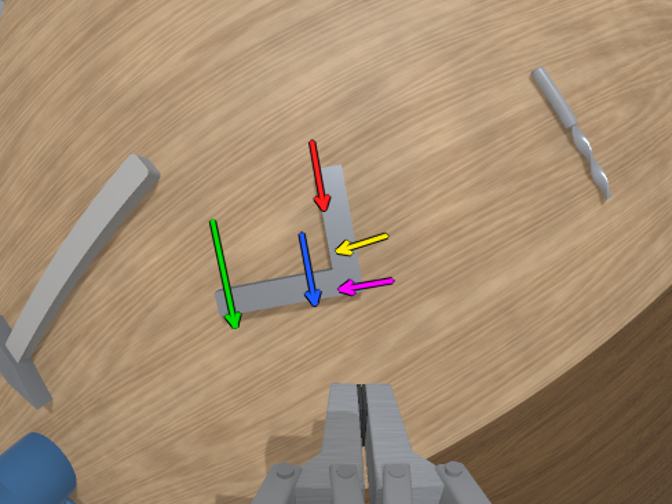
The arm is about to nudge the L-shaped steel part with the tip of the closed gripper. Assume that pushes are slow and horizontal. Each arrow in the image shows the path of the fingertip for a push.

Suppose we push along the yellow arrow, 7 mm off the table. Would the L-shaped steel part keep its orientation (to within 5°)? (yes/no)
yes
